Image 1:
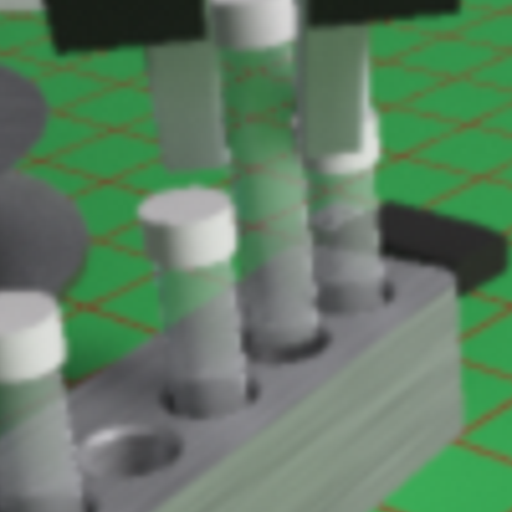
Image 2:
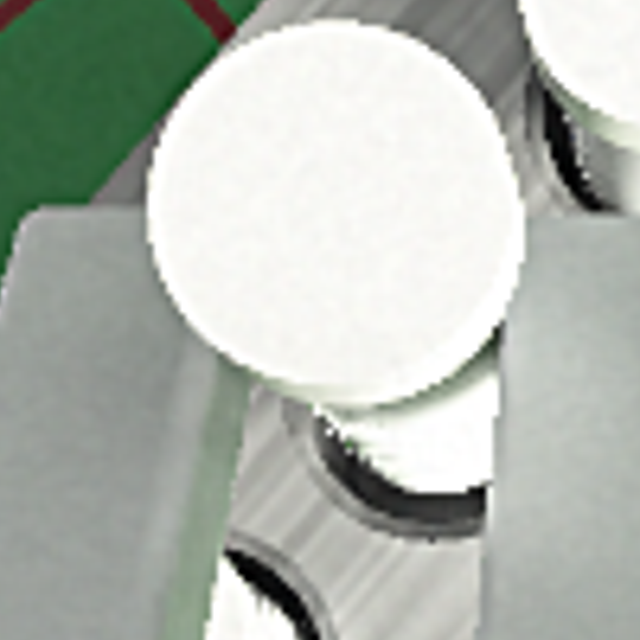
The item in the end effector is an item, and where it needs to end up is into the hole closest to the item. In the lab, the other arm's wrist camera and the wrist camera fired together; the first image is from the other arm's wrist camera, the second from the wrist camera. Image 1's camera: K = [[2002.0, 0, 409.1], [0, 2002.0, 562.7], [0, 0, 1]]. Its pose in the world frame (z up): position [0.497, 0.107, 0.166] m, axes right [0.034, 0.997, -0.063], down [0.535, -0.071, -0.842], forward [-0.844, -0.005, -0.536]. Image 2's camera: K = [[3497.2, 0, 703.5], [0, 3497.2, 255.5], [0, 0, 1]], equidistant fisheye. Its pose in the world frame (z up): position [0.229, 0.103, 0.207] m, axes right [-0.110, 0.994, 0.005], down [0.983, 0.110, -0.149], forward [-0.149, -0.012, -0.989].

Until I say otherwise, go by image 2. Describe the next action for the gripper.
It's lined up and straight, so push it straight in.

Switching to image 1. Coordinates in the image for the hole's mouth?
(282, 342)

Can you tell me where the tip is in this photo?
(283, 333)

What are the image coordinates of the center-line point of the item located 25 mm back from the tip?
(267, 183)

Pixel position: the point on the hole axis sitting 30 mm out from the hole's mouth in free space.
(262, 161)

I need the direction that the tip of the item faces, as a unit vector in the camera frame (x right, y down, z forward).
[0.06, 0.85, 0.53]

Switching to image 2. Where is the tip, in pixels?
(437, 387)

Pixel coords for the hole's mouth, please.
(433, 391)

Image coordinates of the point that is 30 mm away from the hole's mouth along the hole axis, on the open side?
(383, 313)

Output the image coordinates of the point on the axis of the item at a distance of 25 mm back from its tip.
(396, 317)

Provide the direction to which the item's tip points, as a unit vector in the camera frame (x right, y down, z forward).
[0.00, 0.16, 0.99]

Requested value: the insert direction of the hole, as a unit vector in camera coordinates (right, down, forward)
[0.00, 0.15, 0.99]

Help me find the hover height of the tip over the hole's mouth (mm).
1.5

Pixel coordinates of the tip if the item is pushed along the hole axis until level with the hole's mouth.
(439, 390)

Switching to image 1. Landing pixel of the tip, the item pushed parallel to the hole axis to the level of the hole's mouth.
(284, 342)
